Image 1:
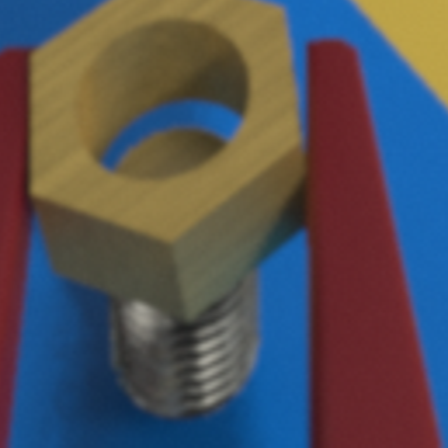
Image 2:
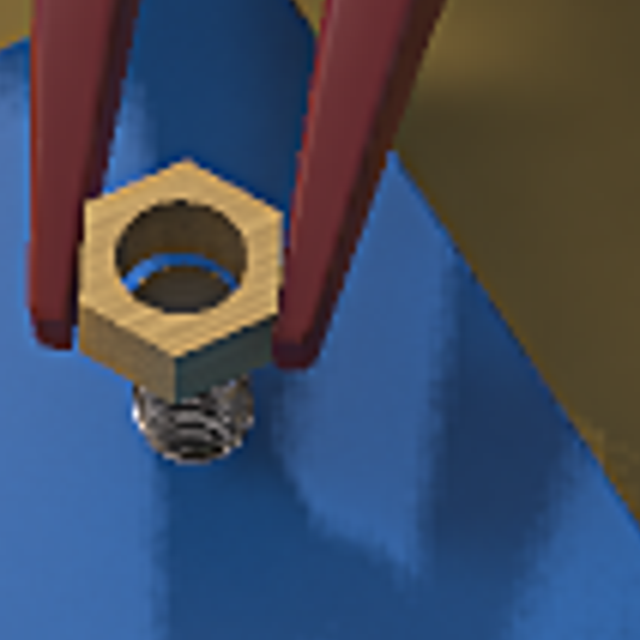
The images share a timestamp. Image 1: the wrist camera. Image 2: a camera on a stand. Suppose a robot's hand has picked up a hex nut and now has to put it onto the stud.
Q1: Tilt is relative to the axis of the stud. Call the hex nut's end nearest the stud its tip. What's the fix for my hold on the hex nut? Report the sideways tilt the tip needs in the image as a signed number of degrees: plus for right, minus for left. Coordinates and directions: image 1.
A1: -6°
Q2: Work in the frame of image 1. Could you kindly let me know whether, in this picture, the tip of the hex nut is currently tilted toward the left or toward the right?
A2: The tip is tilted toward the right.
